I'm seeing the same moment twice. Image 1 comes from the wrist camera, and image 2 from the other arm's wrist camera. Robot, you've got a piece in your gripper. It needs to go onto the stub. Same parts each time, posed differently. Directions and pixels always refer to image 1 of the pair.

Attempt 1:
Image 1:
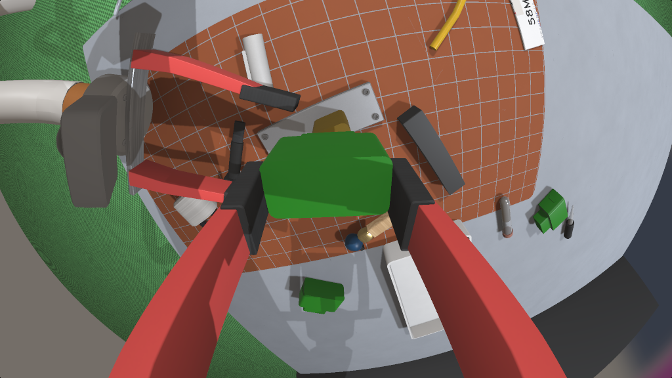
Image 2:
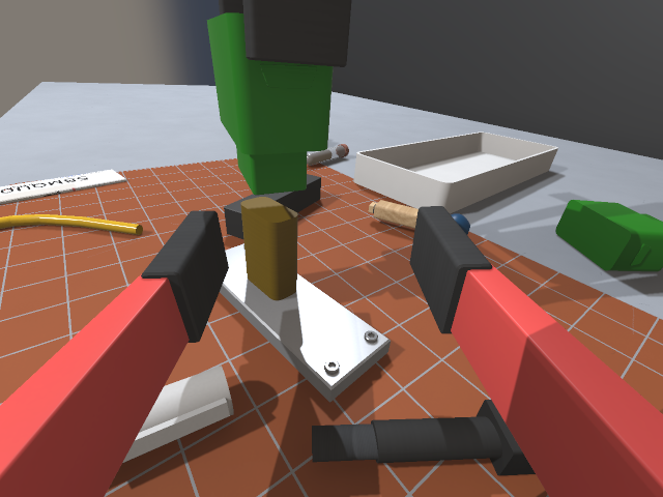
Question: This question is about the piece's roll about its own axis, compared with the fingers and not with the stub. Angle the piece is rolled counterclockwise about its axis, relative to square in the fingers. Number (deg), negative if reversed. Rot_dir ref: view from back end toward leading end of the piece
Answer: 2

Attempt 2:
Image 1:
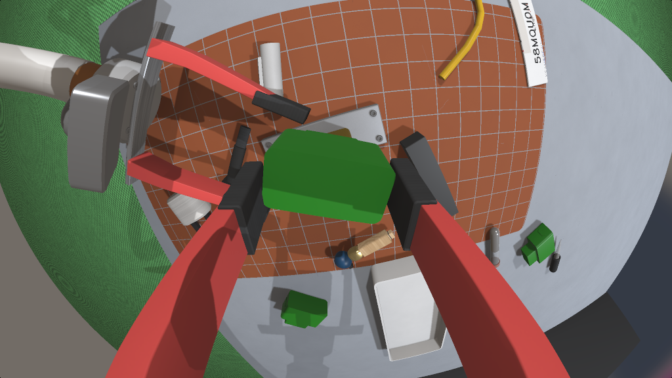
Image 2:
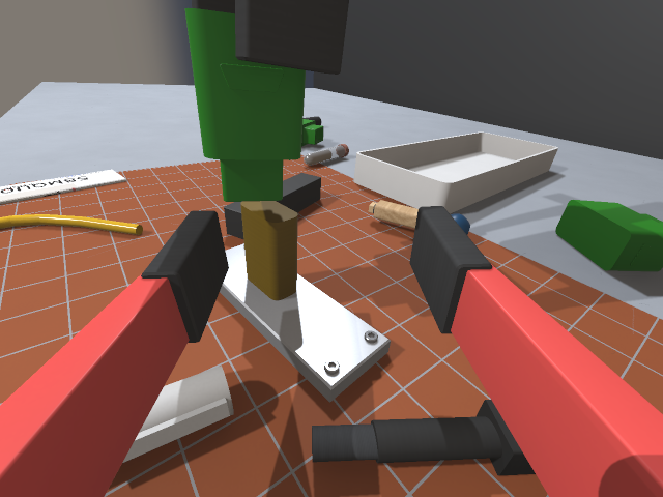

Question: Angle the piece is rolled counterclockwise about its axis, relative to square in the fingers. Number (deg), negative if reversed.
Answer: -11

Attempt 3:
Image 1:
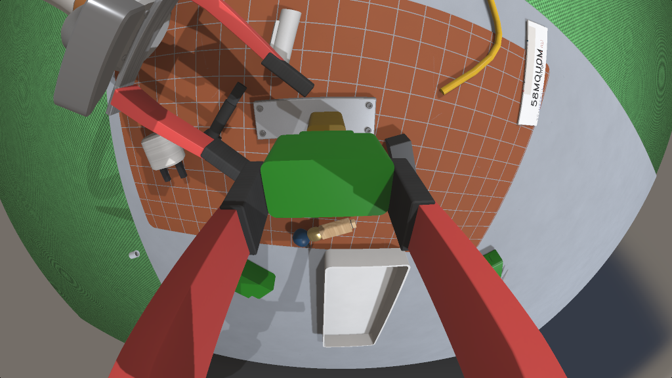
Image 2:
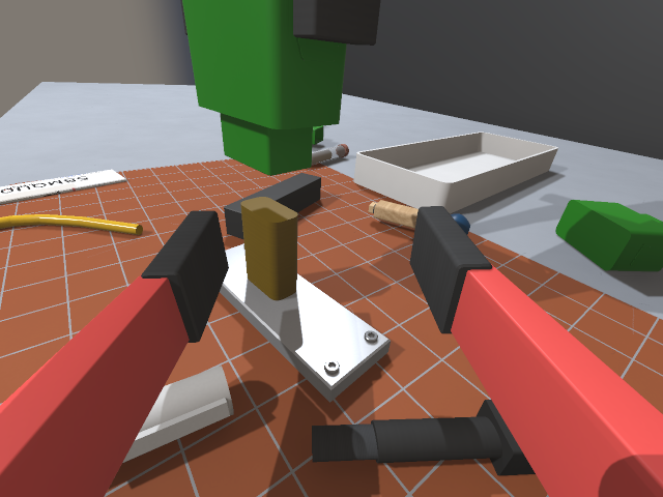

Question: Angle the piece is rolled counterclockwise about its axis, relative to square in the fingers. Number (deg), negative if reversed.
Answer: 0

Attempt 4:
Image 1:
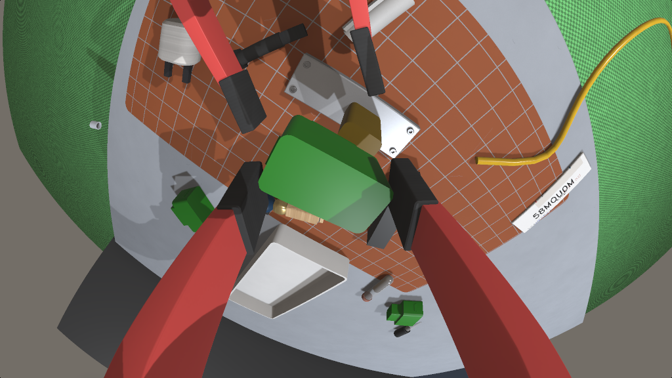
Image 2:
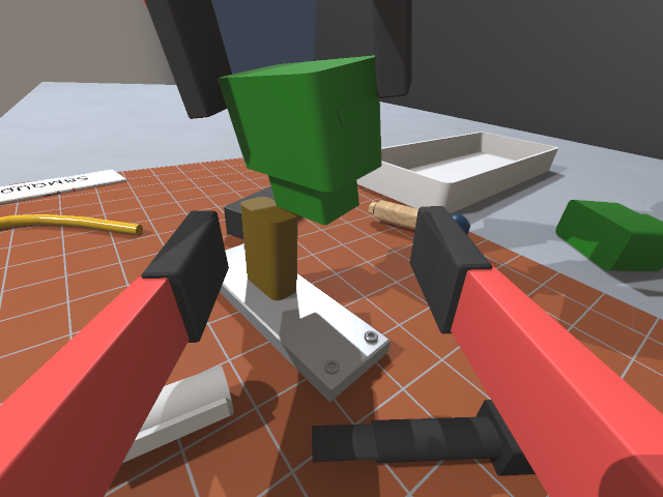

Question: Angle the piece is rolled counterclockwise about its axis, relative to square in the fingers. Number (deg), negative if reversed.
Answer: -32

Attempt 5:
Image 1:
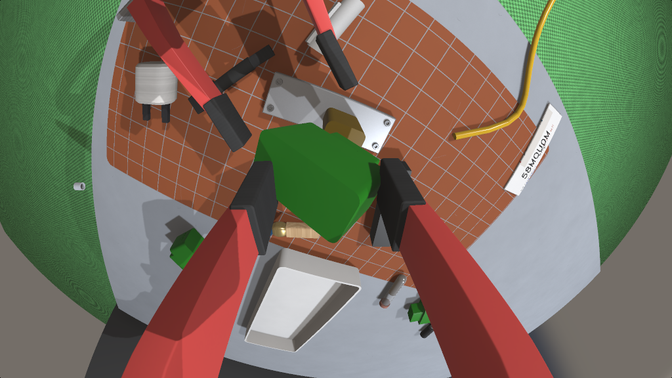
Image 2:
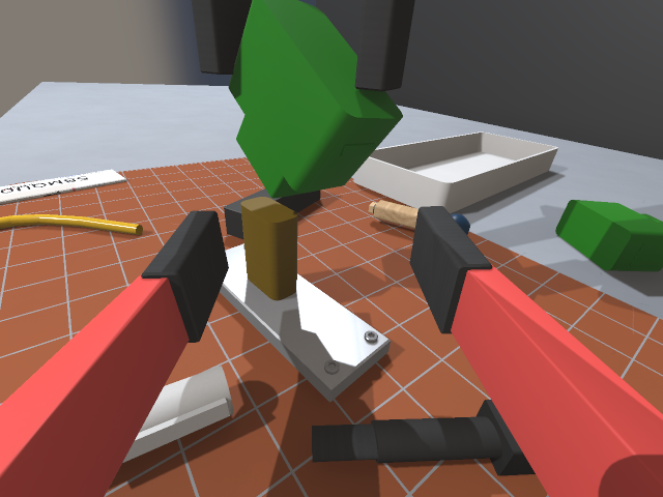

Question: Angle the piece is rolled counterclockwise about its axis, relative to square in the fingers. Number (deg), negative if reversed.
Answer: -26
